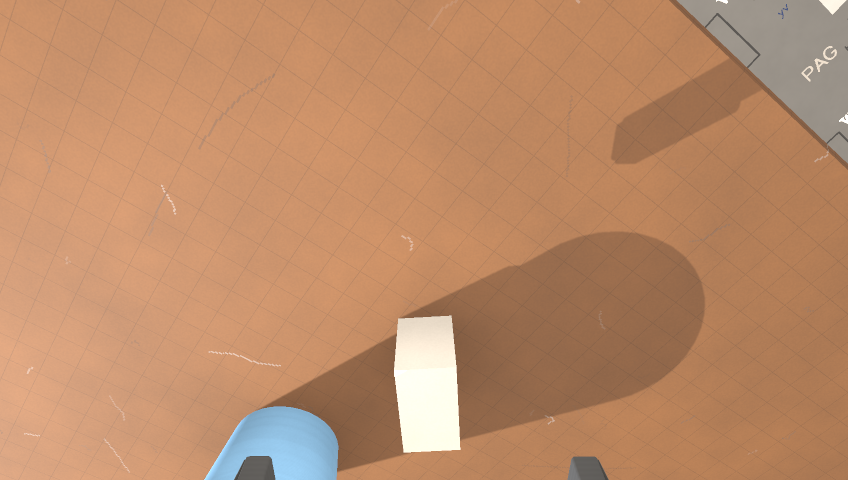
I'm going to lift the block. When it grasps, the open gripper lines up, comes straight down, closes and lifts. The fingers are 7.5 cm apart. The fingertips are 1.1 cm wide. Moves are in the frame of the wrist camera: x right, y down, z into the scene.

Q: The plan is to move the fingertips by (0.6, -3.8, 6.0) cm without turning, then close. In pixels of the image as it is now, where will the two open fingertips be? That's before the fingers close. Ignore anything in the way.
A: (340, 297) and (537, 297)

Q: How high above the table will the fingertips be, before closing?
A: 0.7 cm

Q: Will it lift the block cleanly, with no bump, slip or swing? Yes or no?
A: No

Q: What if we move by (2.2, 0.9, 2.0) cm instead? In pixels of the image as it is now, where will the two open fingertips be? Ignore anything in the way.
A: (370, 472) and (622, 472)

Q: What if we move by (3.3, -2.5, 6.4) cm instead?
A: (410, 330) and (602, 330)

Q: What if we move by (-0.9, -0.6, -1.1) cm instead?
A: (224, 471) and (545, 471)
